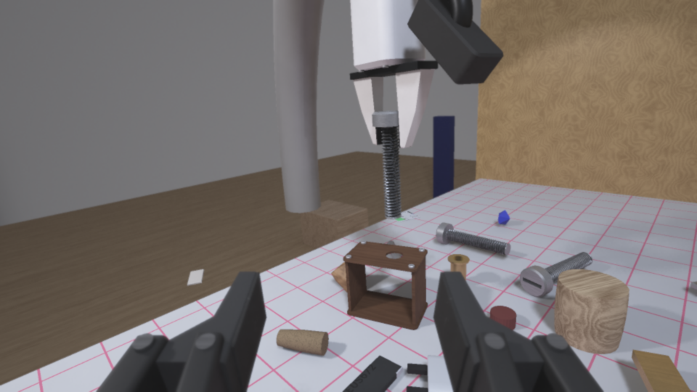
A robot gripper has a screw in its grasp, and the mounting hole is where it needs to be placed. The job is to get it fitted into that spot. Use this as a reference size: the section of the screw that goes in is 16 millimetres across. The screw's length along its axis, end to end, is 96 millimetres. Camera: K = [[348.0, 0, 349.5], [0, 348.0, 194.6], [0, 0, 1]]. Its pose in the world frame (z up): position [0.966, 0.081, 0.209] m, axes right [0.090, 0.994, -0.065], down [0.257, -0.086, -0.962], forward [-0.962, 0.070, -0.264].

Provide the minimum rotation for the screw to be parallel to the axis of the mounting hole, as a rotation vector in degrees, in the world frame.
[0, 0, 0]
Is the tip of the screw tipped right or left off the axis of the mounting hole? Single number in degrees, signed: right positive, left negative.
0
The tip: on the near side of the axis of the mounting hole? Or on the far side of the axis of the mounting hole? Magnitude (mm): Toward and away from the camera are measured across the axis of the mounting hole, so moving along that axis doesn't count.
Can't tell exactly from this view: somewhere between 2.0 mm to the near side and 8.0 mm to the far side. I'd look again from closer, or from another side.
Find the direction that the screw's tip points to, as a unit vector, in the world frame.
[0.00, 0.00, -1.00]
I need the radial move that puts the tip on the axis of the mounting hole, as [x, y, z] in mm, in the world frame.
[-0.1, 0.0, 0.0]
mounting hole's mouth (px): x=394, y=254
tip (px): x=393, y=216
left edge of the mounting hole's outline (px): x=385, y=254
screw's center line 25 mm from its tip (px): x=392, y=190
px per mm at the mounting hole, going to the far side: 0.4
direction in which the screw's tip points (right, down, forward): [0.07, 0.96, 0.27]
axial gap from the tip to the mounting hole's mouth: 39.2 mm
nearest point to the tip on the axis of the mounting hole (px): x=393, y=216
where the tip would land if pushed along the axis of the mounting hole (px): x=394, y=254
